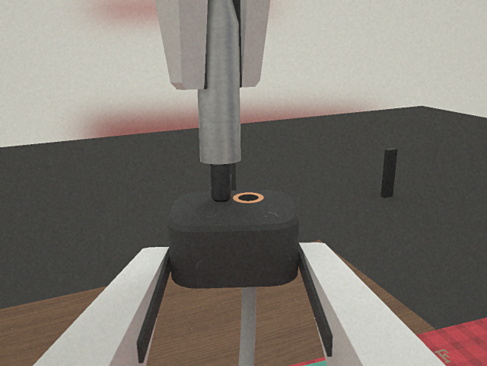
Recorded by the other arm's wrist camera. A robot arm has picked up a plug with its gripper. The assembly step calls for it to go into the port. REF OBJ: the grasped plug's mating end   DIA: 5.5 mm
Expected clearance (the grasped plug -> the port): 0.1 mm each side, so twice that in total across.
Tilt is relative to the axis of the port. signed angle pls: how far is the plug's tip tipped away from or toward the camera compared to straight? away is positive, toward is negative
-4°

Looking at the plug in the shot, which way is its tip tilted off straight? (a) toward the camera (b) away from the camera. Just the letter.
a

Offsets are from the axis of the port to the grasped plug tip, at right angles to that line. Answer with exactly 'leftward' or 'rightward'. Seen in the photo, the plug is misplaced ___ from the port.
leftward

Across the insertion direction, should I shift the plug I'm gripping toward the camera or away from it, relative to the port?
I should shift it away from the camera.

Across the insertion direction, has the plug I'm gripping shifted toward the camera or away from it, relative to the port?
It has shifted toward the camera.
